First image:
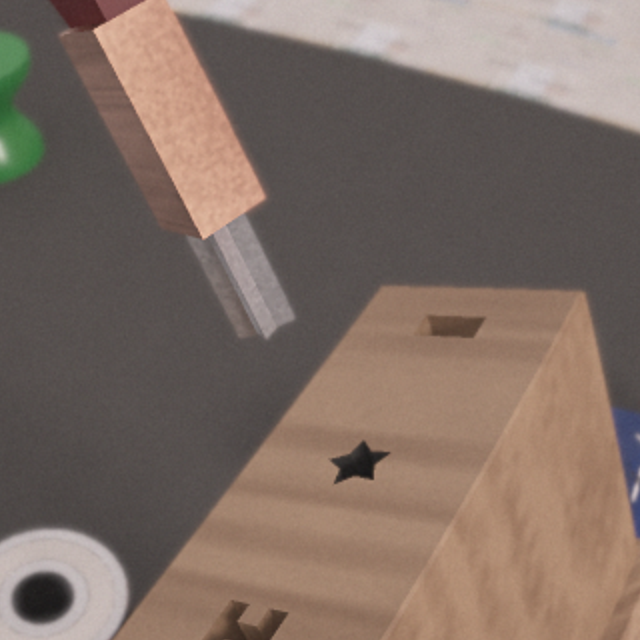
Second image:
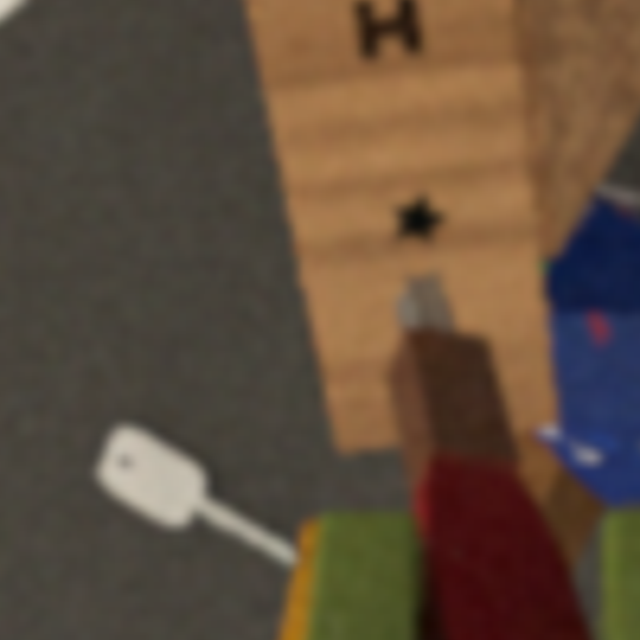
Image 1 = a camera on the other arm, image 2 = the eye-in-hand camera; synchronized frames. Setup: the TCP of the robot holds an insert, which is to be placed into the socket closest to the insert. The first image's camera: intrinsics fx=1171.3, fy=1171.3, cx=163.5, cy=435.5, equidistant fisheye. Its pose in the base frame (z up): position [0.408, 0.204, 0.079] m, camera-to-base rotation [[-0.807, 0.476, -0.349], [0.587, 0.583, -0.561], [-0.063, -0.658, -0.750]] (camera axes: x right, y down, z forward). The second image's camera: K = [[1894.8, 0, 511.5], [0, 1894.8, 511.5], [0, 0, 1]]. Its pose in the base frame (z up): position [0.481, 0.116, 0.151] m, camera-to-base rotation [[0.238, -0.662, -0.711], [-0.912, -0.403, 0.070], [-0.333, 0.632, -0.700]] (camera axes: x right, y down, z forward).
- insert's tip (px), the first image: (268, 324)
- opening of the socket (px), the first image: (358, 463)
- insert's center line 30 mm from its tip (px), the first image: (110, 18)
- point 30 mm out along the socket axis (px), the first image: (252, 202)
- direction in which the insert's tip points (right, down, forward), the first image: [0.45, 0.78, 0.45]
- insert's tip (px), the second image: (421, 290)
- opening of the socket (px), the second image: (417, 220)
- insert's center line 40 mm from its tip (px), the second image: (484, 557)
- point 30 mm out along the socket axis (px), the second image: (425, 382)
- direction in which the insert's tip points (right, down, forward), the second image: [-0.17, -0.64, 0.75]
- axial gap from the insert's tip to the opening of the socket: 0.0197 m
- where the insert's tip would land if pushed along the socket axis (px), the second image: (416, 189)
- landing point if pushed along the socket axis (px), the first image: (337, 488)

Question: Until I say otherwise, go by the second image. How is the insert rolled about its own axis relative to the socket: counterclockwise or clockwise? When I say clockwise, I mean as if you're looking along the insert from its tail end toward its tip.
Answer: clockwise

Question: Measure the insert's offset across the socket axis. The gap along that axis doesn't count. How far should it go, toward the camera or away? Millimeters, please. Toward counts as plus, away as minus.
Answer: -3.8 mm

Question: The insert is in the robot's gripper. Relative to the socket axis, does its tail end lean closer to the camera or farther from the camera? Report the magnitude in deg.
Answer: farther, 1 deg
